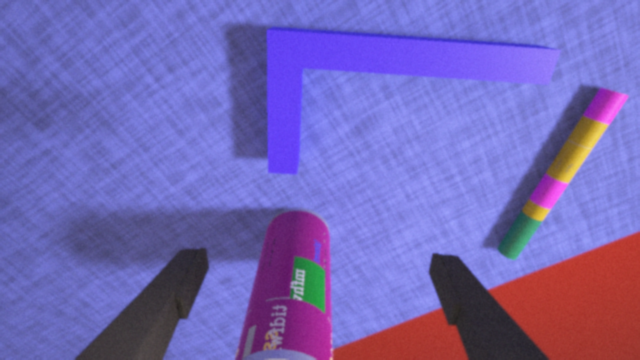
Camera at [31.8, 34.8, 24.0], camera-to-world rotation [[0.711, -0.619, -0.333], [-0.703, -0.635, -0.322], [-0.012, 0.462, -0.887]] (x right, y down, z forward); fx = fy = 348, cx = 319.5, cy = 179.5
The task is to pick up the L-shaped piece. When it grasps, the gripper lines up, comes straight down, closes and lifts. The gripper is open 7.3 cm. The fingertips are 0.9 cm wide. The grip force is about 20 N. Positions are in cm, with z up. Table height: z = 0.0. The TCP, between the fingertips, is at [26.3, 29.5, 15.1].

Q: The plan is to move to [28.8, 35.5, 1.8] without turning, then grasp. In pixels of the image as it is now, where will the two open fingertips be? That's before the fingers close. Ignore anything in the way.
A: [217, 29] and [342, 31]

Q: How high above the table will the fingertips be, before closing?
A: 1.8 cm

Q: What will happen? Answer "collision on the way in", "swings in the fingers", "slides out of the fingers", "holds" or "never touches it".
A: collision on the way in

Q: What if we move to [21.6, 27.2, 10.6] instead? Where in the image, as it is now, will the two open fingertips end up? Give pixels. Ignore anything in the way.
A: [214, 275] and [358, 278]

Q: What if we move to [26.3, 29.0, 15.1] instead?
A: [221, 266] and [439, 271]

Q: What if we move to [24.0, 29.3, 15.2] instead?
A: [173, 300] and [381, 305]

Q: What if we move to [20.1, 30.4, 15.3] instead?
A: [85, 339] and [280, 344]
